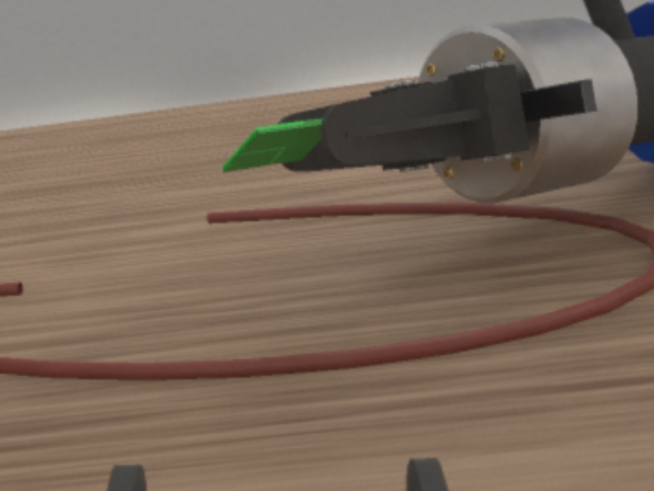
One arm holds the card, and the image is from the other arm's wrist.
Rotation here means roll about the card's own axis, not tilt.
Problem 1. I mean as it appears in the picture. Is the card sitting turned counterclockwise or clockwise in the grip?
counterclockwise
